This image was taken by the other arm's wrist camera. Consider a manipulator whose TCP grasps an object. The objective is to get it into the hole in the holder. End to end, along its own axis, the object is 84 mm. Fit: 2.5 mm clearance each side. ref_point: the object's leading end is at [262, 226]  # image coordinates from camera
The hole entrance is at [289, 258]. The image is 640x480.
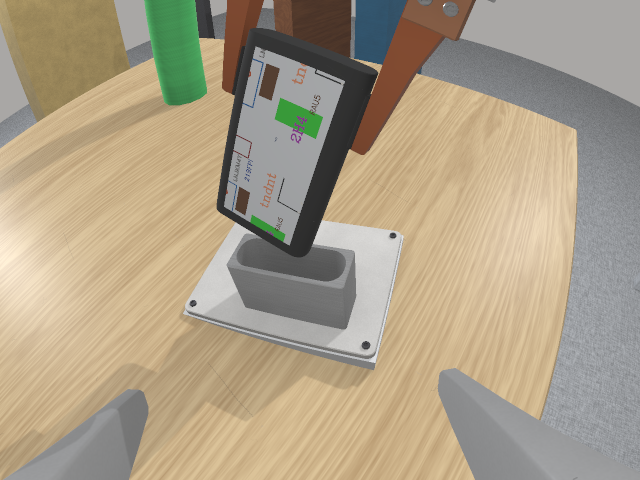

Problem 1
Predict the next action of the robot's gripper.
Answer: Swing the object's back end 22° left, pivoting on its tip. Turn it 10° counterclockwise, as seen from its back end. Shift the object 0.85 cm right and 0.88 cm toward the camera. Then guide it straight in.

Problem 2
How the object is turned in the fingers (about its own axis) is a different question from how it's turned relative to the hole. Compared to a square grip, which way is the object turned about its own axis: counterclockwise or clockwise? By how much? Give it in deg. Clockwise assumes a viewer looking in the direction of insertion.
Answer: 0°

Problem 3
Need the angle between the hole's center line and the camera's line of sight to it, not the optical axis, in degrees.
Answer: 42°

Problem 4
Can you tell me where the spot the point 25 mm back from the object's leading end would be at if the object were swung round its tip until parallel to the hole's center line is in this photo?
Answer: [250, 183]

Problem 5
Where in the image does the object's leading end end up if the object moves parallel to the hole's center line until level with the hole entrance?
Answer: [269, 250]
